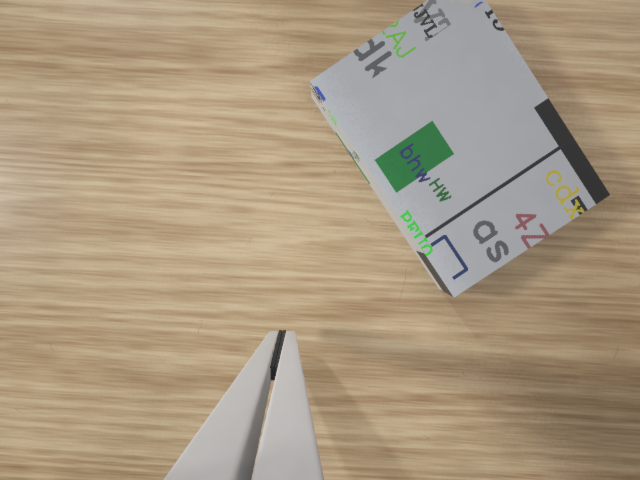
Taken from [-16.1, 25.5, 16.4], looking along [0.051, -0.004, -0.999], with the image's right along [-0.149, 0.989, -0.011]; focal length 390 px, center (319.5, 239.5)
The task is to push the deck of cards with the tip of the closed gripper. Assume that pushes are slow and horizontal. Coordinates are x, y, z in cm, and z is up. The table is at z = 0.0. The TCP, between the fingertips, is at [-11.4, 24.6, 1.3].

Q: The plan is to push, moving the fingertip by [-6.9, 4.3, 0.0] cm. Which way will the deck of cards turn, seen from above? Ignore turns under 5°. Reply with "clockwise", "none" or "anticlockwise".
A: none

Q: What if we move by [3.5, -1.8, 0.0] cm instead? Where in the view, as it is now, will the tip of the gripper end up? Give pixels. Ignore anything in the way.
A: [226, 415]

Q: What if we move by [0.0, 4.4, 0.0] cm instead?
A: [393, 352]

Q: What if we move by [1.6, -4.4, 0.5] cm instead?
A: [160, 362]
